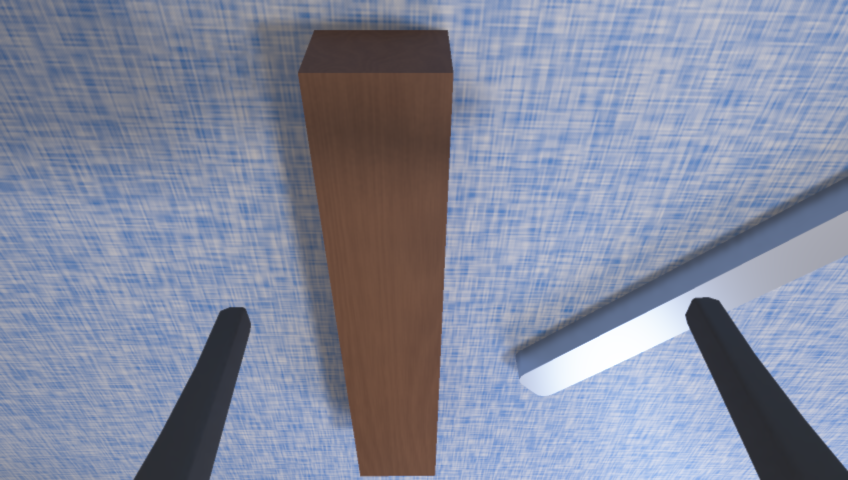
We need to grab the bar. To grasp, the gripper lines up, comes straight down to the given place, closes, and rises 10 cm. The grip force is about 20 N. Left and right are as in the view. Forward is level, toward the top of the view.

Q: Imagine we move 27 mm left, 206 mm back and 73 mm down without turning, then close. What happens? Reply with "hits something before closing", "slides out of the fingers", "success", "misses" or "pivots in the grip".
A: misses

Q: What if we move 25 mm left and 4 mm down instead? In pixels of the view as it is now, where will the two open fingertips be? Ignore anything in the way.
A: [144, 303] and [573, 294]

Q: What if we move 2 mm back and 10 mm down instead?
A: [259, 292] and [670, 284]
